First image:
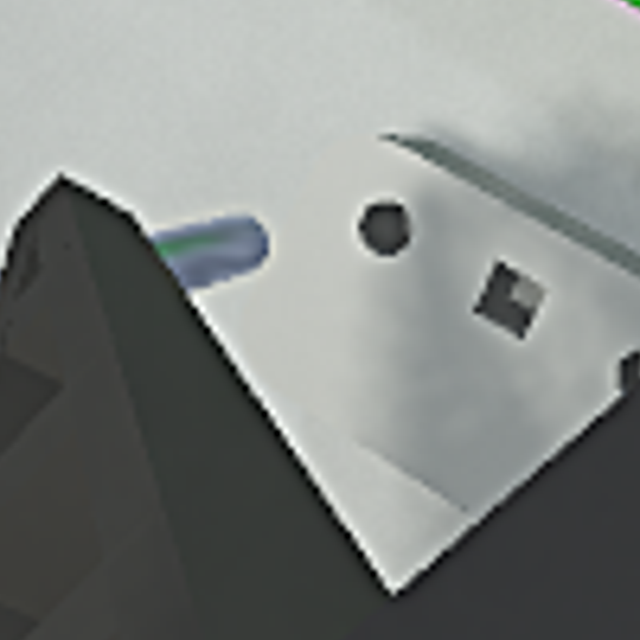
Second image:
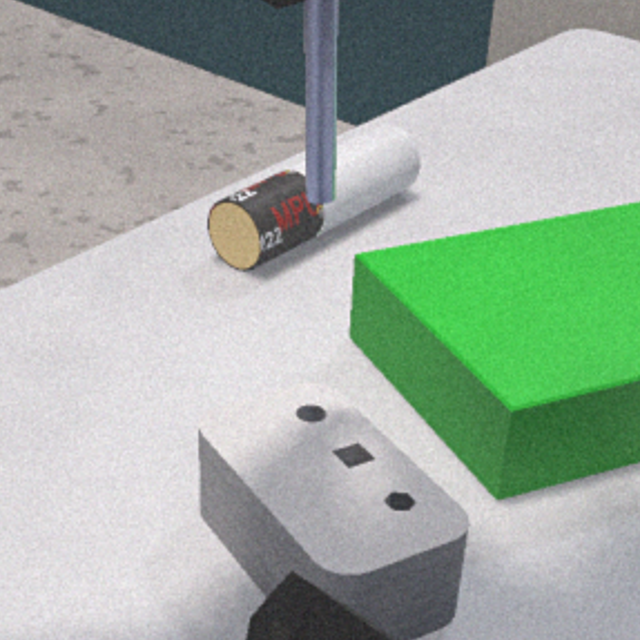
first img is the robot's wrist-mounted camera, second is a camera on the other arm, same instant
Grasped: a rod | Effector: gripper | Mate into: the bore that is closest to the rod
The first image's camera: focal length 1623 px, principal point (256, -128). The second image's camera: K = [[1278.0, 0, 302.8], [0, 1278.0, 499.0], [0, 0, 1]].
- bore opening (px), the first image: (385, 227)
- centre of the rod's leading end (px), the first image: (241, 243)
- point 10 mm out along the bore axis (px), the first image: (358, 231)
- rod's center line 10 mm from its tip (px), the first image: (191, 257)
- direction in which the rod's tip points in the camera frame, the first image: [0.36, 0.11, 0.93]
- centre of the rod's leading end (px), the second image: (321, 197)
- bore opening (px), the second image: (311, 413)
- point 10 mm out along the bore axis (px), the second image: (313, 366)
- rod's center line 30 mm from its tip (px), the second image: (321, 9)
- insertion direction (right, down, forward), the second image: [-0.03, 0.78, 0.62]
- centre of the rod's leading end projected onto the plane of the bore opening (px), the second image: (310, 412)
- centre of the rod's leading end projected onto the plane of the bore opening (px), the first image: (384, 226)
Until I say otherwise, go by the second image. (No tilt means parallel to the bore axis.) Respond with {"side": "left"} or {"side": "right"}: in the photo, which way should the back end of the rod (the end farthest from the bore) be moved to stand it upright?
{"side": "right"}
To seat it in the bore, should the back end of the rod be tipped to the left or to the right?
right
